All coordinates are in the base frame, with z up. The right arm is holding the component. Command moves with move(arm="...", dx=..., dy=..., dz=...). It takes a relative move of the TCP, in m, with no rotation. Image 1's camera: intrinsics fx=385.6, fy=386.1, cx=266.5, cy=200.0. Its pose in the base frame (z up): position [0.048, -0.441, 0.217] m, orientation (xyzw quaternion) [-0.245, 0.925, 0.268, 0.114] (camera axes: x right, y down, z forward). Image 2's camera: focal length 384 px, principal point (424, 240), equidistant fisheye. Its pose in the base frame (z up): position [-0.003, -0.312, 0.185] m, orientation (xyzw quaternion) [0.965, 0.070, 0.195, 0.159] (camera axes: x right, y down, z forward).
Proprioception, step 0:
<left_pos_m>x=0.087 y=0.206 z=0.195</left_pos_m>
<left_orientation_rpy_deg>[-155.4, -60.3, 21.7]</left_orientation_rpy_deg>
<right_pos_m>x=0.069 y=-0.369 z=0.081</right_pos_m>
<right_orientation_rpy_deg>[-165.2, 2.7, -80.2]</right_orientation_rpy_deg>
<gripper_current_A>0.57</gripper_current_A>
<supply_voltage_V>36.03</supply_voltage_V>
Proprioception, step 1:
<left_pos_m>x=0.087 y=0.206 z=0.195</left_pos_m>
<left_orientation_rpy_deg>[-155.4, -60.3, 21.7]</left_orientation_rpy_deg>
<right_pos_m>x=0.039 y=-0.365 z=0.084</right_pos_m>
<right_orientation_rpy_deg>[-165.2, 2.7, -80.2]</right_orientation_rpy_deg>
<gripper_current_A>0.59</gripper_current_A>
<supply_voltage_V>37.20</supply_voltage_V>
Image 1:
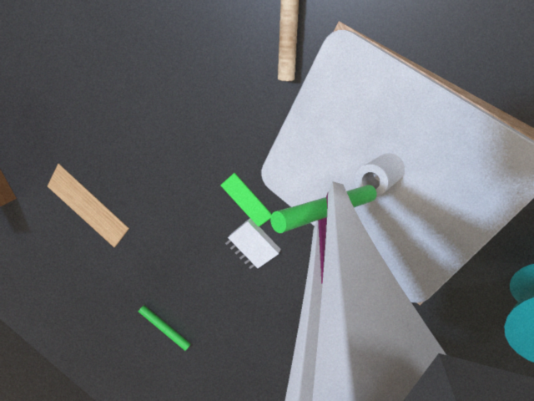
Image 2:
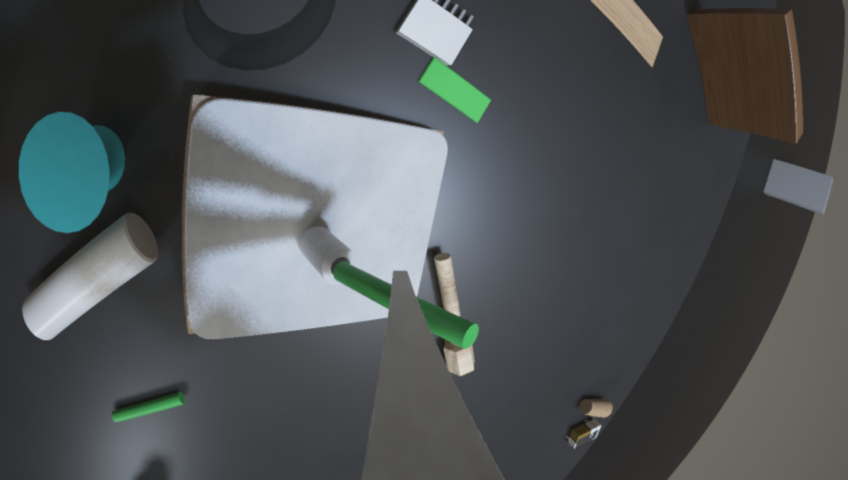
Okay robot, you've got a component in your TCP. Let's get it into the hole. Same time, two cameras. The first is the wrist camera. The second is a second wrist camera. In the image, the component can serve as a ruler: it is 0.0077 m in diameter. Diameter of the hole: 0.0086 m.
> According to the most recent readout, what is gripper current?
0.59 A
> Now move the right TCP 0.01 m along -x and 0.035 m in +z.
move(arm="right", dx=-0.010, dy=0.000, dz=0.035)
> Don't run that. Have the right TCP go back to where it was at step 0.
move(arm="right", dx=0.030, dy=-0.004, dz=-0.003)
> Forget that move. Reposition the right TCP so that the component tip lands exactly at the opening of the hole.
move(arm="right", dx=0.001, dy=-0.002, dz=-0.008)
